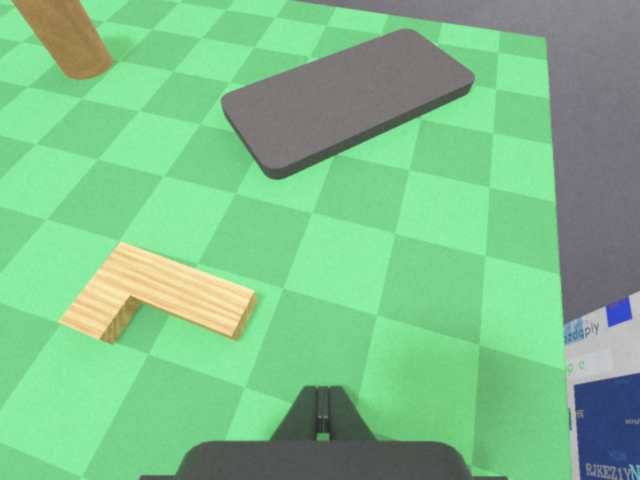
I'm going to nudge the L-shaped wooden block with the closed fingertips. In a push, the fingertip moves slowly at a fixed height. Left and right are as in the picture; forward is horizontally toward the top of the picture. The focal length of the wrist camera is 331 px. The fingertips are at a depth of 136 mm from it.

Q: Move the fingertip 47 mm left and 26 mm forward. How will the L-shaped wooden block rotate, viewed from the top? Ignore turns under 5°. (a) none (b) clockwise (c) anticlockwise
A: a
